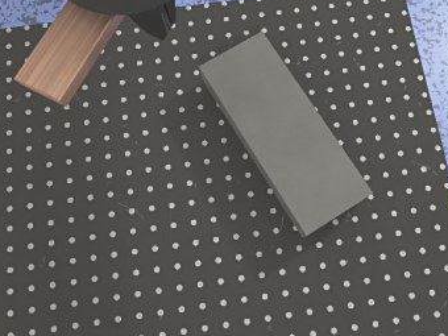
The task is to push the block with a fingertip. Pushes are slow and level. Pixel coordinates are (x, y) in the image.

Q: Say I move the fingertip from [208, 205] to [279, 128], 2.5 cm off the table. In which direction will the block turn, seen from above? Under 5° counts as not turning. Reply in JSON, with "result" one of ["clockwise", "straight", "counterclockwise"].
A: {"result": "straight"}
